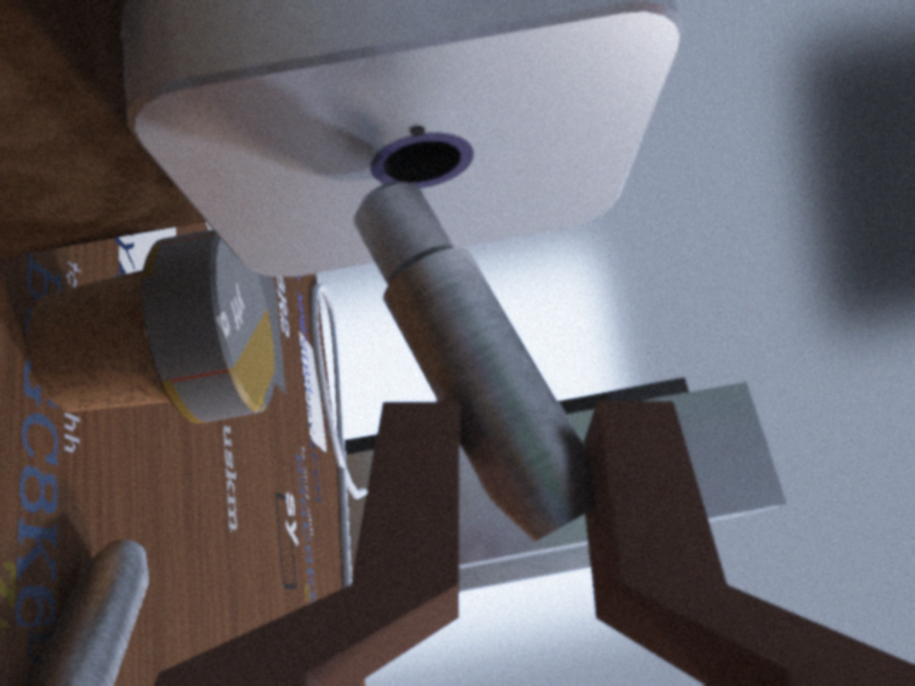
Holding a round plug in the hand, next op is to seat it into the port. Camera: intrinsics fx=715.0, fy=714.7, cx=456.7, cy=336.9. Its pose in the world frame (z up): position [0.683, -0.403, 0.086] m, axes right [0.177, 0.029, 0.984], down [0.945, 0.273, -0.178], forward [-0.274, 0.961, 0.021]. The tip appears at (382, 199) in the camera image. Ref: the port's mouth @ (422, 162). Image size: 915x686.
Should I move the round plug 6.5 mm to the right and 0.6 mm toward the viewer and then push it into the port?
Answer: Not yet. Swing the round plug's rear end 18 deg to the left, pivoting on its tip. Then make that move, and slide it straight in.

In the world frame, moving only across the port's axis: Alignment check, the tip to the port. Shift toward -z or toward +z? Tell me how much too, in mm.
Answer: +z, 6.5 mm

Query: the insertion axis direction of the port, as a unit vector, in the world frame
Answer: [-1.00, 0.00, 0.00]

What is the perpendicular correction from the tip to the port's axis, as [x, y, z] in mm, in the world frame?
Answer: [0.0, -0.5, 6.5]

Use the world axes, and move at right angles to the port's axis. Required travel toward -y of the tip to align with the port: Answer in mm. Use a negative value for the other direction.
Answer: 0.5

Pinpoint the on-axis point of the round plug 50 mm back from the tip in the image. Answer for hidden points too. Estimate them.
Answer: (560, 514)

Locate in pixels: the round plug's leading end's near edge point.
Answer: (379, 185)

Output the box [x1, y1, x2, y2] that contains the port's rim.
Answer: [383, 140, 460, 182]

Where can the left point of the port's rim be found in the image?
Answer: (383, 168)

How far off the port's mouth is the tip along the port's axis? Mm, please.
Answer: 4.4 mm

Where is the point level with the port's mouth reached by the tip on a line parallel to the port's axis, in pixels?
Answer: (378, 171)

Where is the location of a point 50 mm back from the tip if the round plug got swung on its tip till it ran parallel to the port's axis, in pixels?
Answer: (442, 556)

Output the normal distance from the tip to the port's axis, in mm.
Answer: 6.6 mm
